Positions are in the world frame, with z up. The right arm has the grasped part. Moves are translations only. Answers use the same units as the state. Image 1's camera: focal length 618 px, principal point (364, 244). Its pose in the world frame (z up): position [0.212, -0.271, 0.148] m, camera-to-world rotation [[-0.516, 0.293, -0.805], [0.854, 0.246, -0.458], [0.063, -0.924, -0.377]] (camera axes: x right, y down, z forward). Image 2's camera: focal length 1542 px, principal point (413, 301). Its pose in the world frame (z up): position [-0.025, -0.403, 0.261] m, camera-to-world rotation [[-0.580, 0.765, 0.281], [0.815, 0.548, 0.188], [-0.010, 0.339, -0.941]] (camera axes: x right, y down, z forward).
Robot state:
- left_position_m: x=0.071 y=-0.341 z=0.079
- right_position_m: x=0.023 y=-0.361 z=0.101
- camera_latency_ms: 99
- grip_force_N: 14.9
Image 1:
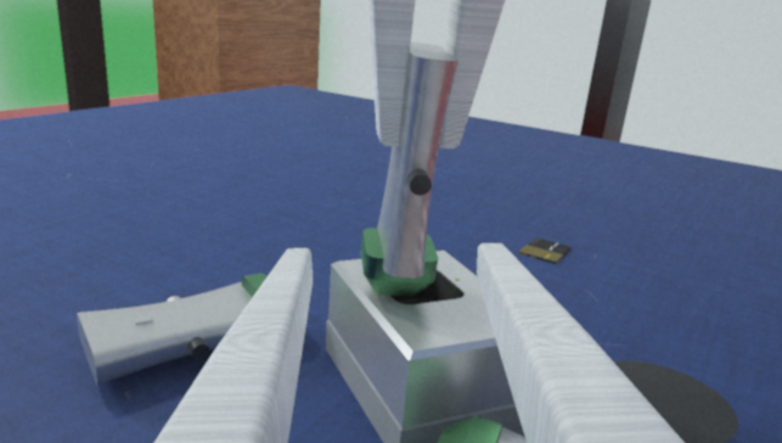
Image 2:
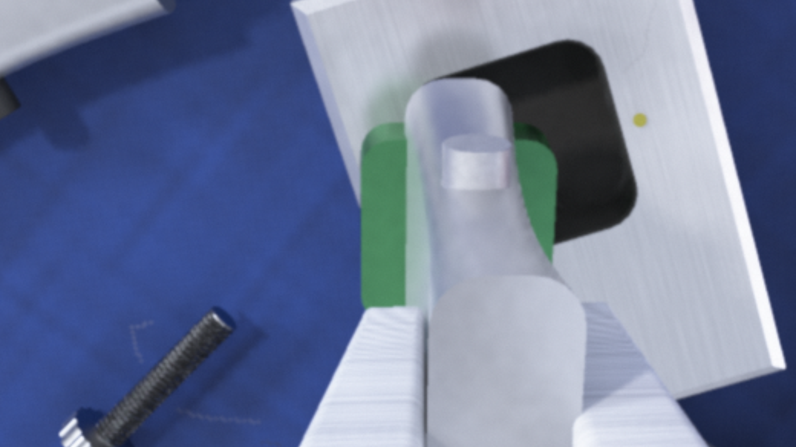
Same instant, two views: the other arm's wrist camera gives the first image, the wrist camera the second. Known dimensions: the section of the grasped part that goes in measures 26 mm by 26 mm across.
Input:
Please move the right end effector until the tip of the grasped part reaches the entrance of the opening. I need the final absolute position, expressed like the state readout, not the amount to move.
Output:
x=0.013 y=-0.355 z=0.099

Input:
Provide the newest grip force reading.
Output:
14.9 N

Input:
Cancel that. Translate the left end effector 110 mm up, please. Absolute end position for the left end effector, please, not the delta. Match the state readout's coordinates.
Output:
x=0.071 y=-0.341 z=0.189
